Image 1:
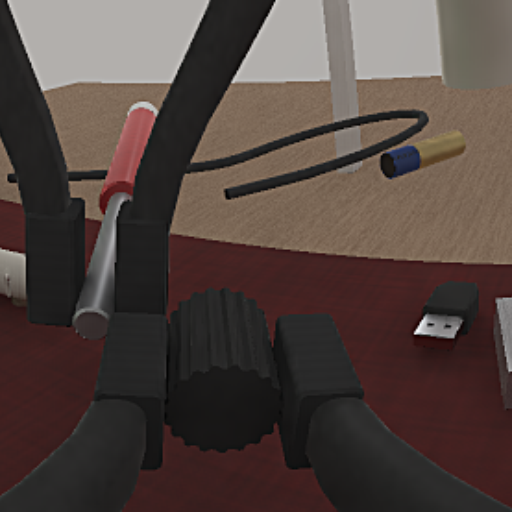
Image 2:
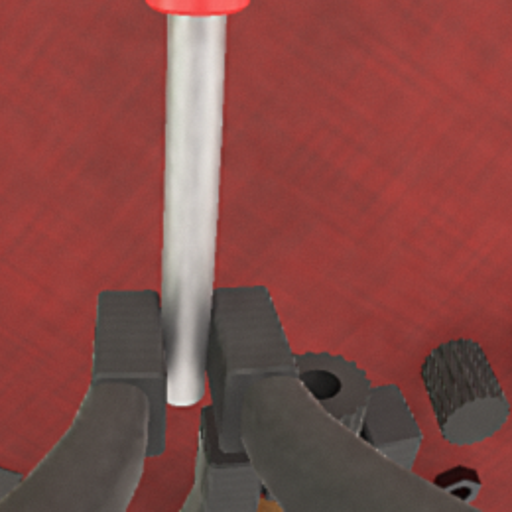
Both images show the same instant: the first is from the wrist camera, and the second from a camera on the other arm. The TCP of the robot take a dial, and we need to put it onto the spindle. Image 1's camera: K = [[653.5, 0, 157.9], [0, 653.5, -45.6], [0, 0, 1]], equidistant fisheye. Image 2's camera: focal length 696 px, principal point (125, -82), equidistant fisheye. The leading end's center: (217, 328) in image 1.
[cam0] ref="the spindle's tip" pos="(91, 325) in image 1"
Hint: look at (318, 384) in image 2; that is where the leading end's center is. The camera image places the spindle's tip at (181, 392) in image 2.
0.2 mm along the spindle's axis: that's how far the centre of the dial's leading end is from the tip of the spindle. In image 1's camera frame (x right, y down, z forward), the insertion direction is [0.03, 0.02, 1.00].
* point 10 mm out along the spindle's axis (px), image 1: (84, 356)
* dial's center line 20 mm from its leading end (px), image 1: (222, 397)
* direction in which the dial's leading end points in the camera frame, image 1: [0.04, 0.02, 1.00]
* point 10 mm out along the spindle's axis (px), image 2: (178, 433)
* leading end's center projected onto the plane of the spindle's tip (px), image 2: (318, 383)
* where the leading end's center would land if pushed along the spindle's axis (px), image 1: (217, 328)
